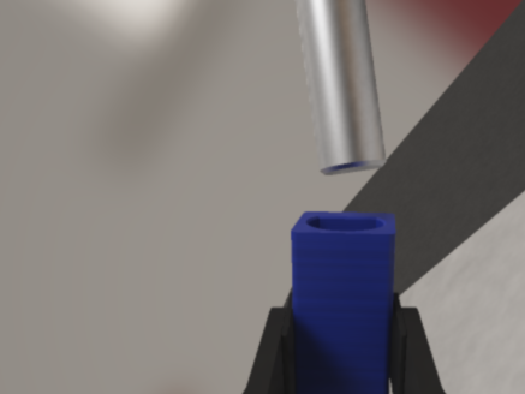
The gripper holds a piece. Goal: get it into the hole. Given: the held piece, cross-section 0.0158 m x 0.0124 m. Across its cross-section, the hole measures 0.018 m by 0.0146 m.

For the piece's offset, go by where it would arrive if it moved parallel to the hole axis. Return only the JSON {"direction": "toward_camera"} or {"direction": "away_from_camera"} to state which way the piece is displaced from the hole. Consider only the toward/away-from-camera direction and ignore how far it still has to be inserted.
{"direction": "away_from_camera"}
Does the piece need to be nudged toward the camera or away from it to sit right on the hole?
Toward it
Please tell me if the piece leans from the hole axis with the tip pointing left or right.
right
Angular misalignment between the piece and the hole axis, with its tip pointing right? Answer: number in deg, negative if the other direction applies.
8.5
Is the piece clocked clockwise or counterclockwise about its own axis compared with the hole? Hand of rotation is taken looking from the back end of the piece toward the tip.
counterclockwise
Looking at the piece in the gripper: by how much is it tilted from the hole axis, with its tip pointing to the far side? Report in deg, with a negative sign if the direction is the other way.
-13.2
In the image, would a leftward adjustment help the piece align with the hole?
Yes
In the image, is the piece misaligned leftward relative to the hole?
No
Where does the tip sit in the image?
(353, 170)
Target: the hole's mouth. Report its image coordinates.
(346, 221)
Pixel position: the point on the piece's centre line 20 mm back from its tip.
(341, 83)
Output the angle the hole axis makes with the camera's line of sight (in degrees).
77.7°
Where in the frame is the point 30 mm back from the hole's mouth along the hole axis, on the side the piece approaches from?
(347, 86)
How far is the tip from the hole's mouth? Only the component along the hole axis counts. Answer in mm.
12 mm
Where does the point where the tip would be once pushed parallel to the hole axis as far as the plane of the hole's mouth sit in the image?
(352, 219)
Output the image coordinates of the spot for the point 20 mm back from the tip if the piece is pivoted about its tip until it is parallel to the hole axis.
(354, 79)
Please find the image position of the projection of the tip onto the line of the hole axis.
(346, 172)
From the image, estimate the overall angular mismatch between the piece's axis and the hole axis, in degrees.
15.6°
